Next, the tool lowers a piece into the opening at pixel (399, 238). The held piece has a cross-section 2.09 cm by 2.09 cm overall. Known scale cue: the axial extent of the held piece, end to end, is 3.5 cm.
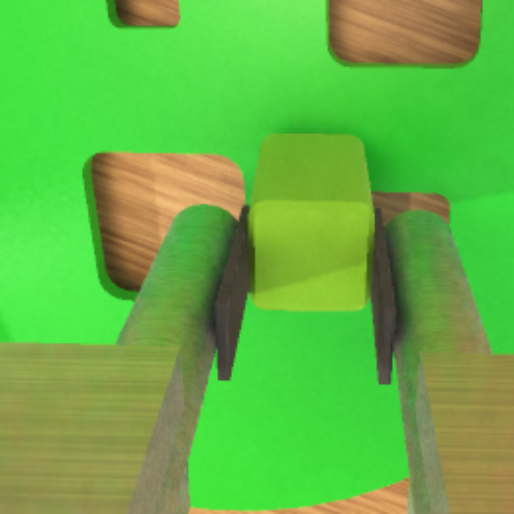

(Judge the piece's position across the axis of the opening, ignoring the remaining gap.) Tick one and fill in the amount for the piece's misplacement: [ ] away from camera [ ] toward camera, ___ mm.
Toward camera, 9 mm
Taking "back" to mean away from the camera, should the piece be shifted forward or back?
back
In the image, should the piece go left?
No
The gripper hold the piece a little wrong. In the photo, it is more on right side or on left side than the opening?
Left side
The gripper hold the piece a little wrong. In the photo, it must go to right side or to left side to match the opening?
Right side
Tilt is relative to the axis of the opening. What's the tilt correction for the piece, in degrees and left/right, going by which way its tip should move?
9° right
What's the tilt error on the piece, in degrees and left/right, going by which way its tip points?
9° left
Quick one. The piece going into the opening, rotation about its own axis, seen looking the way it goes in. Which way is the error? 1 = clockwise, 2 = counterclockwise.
1
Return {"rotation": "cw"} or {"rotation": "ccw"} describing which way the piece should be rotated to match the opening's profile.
{"rotation": "ccw"}
